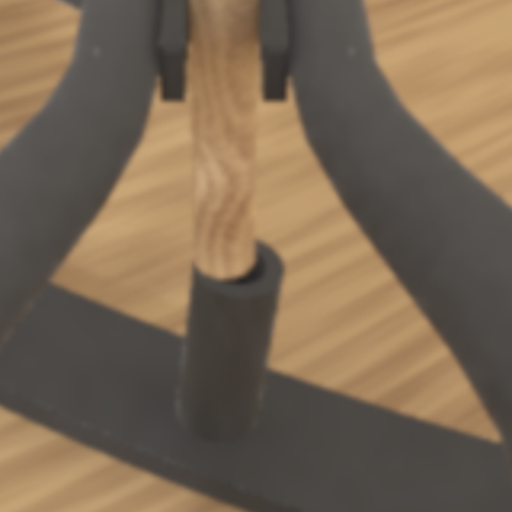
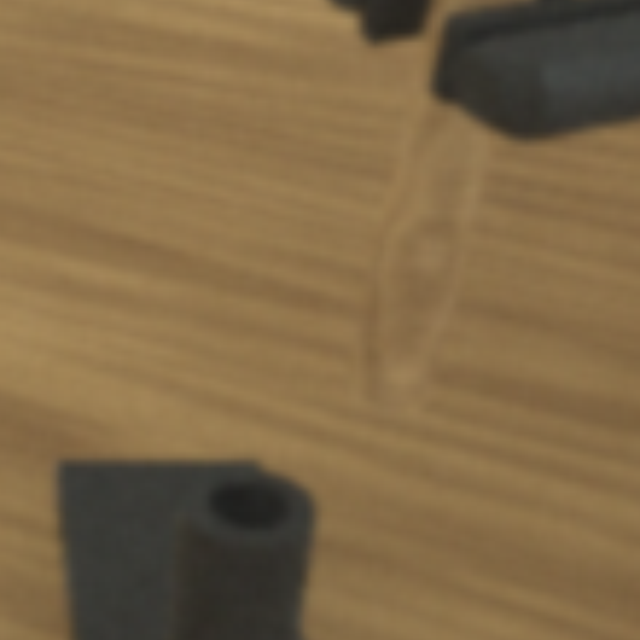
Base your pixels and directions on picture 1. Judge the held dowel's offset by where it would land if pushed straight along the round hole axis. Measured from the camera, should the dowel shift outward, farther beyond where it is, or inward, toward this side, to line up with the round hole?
Outward
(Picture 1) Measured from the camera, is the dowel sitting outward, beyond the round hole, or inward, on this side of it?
Inward
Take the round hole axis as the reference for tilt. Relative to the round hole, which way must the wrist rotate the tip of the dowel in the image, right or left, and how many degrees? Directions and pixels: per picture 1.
Left, 5 degrees
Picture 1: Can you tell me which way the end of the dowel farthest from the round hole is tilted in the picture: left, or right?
Left
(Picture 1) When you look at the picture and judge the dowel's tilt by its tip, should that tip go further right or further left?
The tip should go further left.
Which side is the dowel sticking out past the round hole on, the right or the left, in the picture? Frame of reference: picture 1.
left
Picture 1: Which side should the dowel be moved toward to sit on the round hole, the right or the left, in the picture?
right
